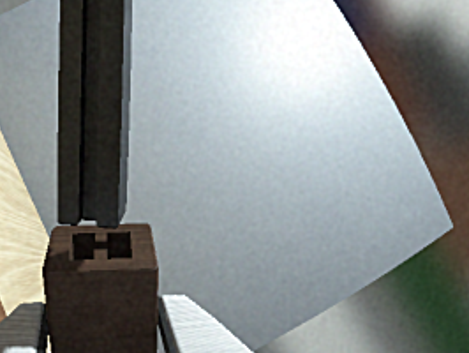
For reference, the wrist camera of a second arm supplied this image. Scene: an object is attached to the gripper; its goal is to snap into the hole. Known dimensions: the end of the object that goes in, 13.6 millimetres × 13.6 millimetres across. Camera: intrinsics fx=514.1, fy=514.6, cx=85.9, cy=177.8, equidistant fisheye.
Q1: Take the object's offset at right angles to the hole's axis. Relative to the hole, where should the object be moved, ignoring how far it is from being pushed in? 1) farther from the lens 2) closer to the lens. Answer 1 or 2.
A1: 1
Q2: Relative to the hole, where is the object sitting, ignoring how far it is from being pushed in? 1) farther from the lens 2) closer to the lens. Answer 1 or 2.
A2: 2
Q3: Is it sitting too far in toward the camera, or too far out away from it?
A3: Too far in toward the camera
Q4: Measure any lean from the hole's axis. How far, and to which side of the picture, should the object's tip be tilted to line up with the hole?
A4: 4° to the right
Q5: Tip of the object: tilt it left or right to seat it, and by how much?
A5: Right by 4°
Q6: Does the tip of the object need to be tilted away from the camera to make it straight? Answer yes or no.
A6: yes
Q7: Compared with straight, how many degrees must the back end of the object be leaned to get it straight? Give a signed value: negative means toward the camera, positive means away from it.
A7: -6°
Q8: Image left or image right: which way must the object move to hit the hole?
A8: Image right
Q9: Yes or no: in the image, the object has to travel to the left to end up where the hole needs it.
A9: No
